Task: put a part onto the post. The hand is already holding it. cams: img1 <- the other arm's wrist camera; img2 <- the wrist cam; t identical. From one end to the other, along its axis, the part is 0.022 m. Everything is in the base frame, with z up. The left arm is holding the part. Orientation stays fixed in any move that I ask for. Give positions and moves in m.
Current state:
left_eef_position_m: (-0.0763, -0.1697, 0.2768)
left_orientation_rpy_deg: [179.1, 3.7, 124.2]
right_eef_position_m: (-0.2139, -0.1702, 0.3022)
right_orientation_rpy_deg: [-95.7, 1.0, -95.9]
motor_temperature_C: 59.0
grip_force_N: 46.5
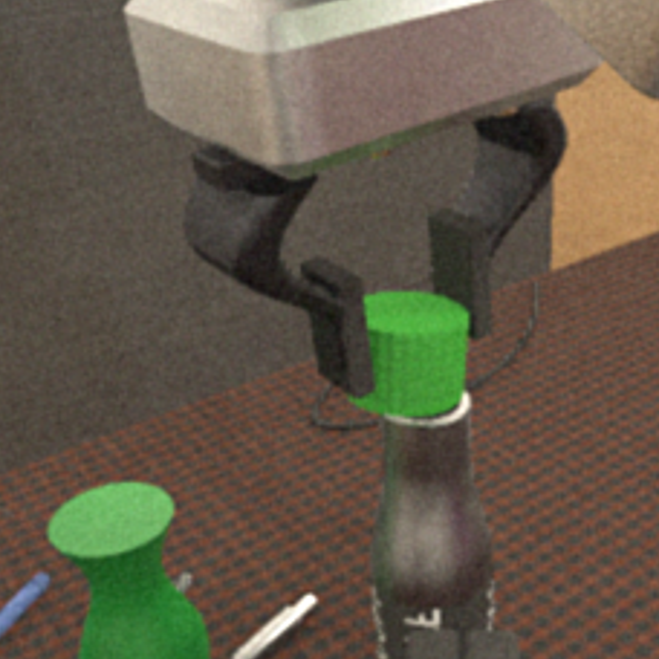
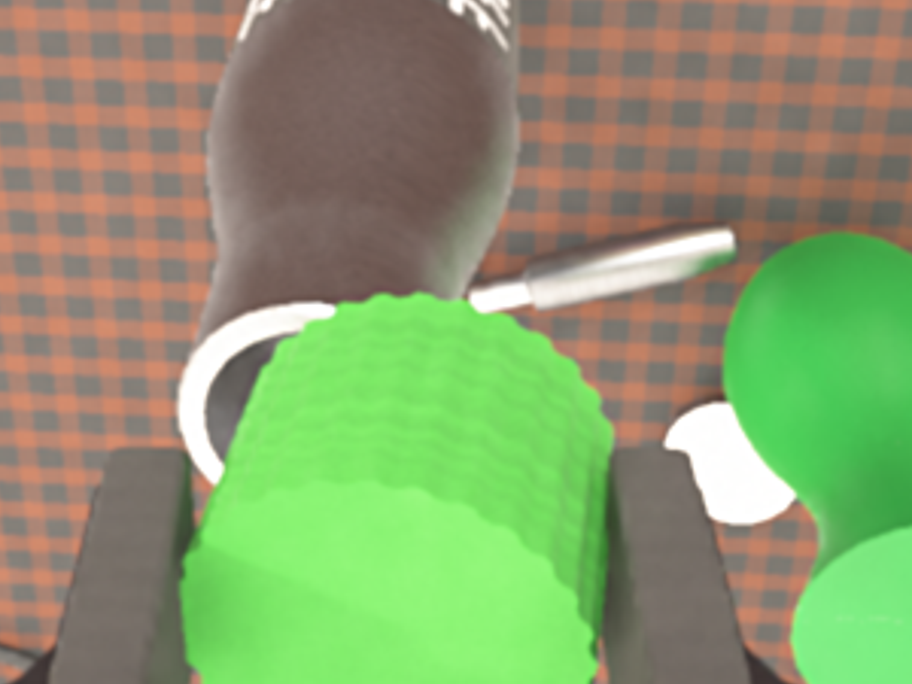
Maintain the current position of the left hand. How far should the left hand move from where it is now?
(0.0000, 0.0000, 0.0000)
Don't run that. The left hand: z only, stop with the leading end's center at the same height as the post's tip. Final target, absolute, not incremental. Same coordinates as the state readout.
(-0.0763, -0.1697, 0.2665)
